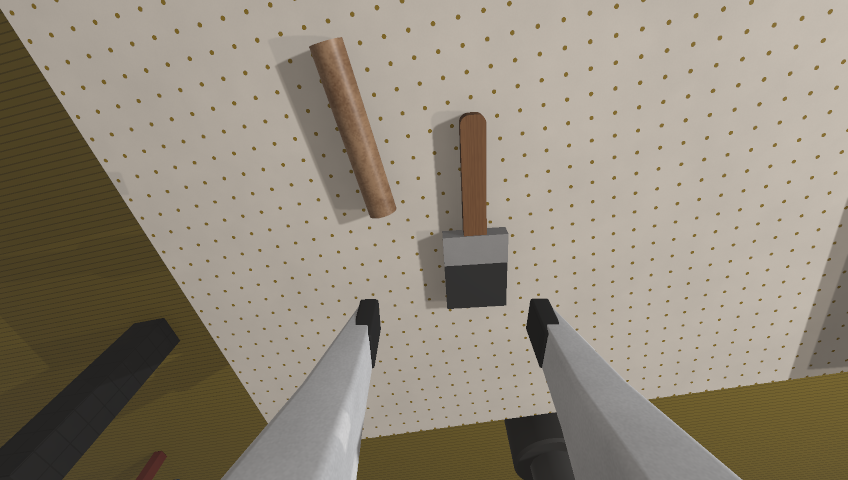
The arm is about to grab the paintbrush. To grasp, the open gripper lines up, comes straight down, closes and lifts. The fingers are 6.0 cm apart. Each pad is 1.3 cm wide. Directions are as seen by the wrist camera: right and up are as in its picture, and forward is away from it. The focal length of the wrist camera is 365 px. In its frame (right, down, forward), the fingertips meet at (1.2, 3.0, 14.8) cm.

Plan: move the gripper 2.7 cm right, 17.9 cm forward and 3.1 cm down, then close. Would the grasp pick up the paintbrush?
No.

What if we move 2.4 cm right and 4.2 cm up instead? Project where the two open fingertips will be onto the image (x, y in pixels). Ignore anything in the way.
(438, 211) and (586, 210)

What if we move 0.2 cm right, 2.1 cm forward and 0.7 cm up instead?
(389, 290) and (518, 289)

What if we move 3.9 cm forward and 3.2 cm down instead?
(389, 360) and (505, 359)

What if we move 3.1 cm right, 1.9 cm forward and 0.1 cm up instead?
(452, 304) and (584, 303)

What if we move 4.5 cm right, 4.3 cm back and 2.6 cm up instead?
(518, 256) and (728, 255)

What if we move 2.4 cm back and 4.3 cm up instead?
(371, 203) and (548, 201)

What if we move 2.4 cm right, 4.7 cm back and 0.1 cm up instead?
(446, 344) and (663, 344)
